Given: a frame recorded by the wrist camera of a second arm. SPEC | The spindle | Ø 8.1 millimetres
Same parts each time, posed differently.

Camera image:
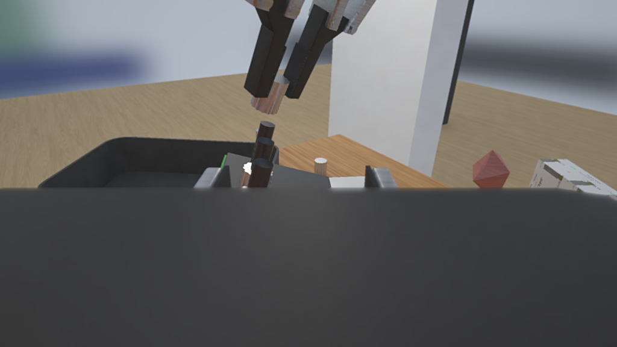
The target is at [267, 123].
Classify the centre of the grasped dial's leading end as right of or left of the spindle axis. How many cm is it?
0.41 cm left
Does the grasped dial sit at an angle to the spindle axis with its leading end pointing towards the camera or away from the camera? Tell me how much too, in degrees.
6 deg away
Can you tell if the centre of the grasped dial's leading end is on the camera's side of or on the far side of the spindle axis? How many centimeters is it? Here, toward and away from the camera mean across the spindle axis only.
0.17 cm to the camera's side
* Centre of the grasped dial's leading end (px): [264, 107]
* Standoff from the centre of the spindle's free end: 0.88 cm

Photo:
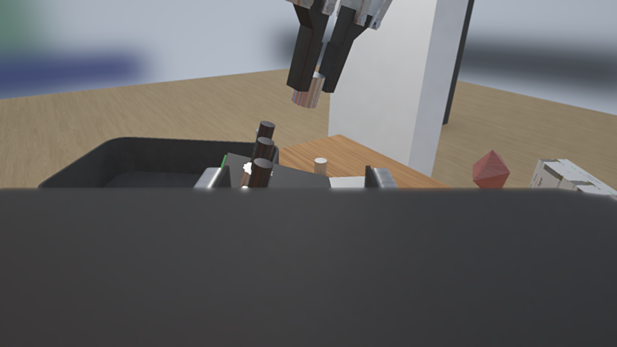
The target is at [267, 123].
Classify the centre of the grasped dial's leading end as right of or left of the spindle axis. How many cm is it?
1.57 cm right
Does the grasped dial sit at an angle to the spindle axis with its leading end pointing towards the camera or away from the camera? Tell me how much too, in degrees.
2 deg away
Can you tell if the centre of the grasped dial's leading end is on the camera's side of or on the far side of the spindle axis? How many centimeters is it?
1.64 cm to the far side
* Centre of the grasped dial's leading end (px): [303, 103]
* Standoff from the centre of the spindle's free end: 1.21 cm

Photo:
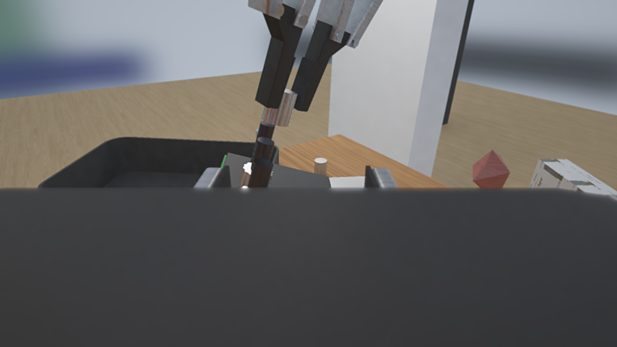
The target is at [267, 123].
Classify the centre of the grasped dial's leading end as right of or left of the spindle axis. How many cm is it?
0.33 cm right
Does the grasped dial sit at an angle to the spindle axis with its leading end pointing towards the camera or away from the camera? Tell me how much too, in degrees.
6 deg towards
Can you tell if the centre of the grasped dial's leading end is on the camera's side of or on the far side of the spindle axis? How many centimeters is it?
0.27 cm to the camera's side
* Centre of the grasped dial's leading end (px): [275, 121]
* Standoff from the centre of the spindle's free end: 0.31 cm

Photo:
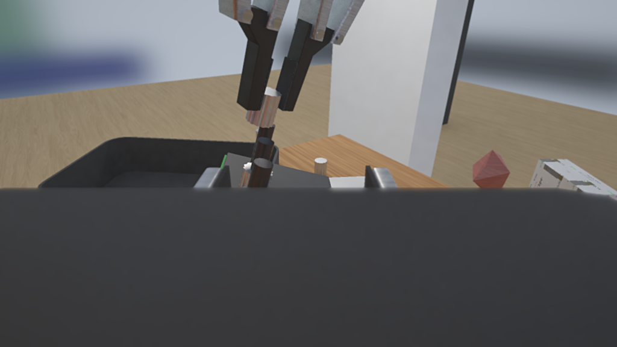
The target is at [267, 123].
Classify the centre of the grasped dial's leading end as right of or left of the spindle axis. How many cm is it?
0.47 cm left
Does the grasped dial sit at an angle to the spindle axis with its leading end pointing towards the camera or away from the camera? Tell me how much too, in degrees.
1 deg away
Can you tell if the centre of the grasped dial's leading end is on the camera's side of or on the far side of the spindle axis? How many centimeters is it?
0.10 cm to the camera's side
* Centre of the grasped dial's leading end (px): [259, 121]
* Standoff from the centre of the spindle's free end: 0.03 cm

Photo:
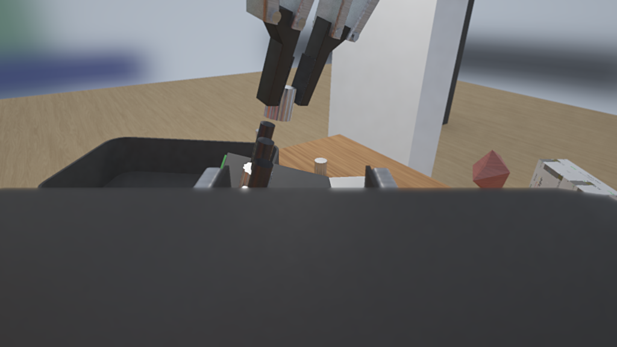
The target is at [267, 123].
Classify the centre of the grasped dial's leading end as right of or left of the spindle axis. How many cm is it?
0.38 cm right
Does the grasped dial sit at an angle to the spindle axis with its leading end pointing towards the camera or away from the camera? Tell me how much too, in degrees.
6 deg towards
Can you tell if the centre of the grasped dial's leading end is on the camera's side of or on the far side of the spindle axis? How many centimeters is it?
0.40 cm to the far side
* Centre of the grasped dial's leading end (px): [277, 117]
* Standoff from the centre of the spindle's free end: 0.34 cm

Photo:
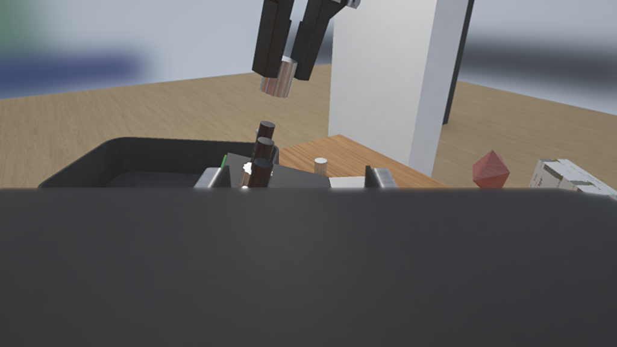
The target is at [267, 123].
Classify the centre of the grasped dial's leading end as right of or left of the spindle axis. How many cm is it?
0.11 cm left
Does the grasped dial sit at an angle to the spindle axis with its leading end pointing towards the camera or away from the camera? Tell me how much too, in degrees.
0 deg
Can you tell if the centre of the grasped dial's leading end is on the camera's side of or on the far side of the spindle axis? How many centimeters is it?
0.46 cm to the camera's side
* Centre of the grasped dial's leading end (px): [274, 92]
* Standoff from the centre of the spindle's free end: 1.83 cm

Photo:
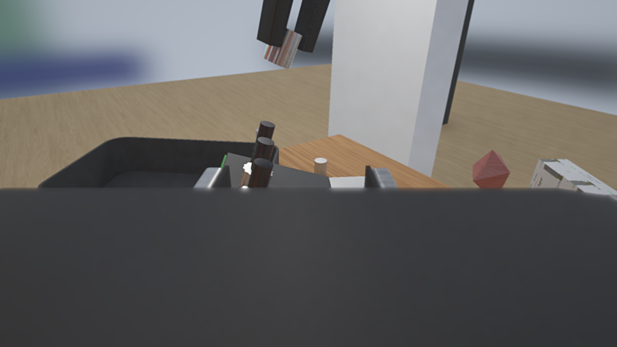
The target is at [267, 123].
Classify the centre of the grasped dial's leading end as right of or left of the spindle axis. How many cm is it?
0.41 cm left
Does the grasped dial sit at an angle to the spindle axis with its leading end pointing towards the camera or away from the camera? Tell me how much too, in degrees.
5 deg towards
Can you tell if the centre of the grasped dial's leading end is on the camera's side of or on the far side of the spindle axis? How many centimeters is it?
0.41 cm to the far side
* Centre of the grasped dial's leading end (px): [275, 62]
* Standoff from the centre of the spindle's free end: 3.06 cm

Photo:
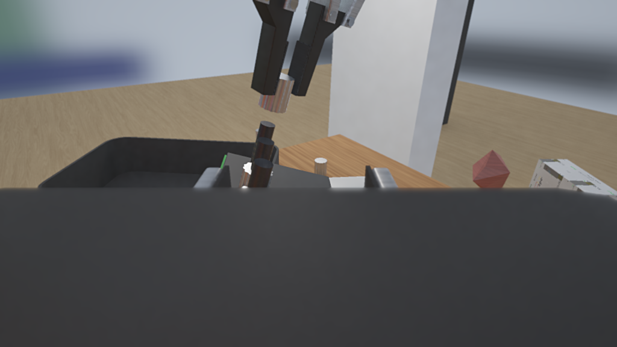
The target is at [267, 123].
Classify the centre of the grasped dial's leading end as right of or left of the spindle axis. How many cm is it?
0.00 cm
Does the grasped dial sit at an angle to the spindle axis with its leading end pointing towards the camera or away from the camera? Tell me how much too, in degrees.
0 deg
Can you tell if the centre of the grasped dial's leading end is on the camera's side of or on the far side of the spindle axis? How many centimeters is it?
0.00 cm
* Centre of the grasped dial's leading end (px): [272, 107]
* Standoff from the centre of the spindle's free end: 0.92 cm
